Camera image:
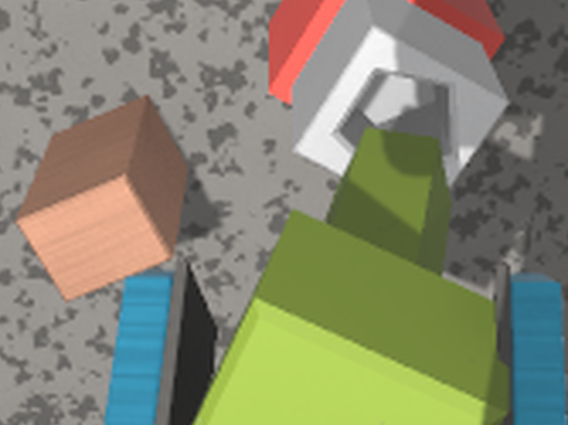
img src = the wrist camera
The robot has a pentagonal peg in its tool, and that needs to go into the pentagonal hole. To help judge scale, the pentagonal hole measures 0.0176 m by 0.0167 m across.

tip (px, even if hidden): x=396, y=176
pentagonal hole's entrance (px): x=401, y=127
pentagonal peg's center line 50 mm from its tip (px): x=347, y=375
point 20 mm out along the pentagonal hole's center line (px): x=414, y=185
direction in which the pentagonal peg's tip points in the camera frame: [0.11, -0.37, 0.92]
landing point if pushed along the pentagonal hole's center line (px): x=384, y=119
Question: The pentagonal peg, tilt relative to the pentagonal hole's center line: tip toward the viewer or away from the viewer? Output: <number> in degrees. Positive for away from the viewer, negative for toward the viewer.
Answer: +5
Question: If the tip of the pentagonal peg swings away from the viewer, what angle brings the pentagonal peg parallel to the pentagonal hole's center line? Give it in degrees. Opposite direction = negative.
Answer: -5
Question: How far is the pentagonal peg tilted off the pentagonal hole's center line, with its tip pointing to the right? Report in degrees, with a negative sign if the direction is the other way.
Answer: +10
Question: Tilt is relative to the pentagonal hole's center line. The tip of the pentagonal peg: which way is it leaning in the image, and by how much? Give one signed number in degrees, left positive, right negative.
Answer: -10°
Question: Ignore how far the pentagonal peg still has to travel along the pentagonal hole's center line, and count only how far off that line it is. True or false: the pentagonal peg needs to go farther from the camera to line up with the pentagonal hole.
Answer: True
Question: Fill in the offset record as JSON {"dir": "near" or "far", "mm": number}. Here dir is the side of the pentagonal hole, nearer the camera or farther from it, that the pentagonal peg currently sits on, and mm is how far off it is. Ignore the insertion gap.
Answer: {"dir": "near", "mm": 1.9}
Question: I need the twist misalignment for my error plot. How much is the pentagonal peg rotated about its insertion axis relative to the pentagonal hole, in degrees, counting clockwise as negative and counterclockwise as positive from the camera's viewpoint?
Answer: 7°
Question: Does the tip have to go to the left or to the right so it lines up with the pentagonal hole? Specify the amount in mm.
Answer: right, 2.1 mm
